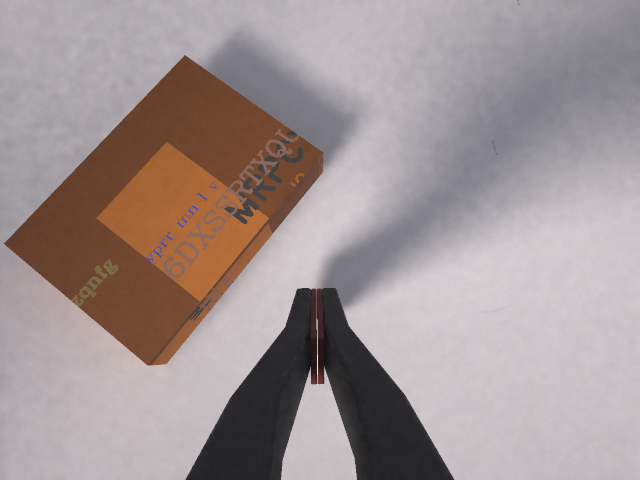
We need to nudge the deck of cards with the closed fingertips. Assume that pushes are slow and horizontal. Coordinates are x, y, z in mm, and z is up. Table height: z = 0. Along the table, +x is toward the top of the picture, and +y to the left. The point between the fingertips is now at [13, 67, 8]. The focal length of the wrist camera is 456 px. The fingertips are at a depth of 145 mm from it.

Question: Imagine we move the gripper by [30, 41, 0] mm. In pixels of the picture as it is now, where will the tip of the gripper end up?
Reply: [193, 217]

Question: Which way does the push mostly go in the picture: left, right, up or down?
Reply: left

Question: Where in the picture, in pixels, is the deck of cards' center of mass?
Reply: [175, 205]

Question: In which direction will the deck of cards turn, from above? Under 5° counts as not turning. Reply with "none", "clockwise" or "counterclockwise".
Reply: none

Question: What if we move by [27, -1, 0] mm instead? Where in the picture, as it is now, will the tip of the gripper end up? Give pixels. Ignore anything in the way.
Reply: [319, 225]

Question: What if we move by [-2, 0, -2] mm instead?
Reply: [316, 313]

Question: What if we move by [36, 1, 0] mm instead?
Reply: [312, 200]

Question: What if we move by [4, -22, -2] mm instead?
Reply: [384, 296]
